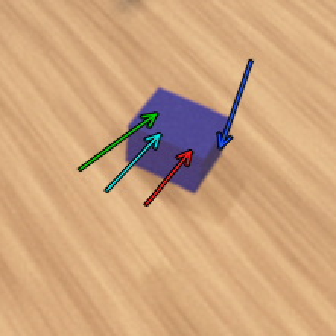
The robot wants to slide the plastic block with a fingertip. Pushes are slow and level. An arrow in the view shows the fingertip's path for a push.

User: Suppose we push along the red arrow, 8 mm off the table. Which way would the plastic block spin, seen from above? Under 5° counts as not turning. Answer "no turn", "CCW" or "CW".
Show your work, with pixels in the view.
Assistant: The push goes from (146, 204) to (190, 151).
In the view, it goes mostly up.
The center of mass is at (176, 140).
The push's line passes right of the center of mass.
Pushing up, right of the center of mass, turns it counterclockwise.
Answer: CCW
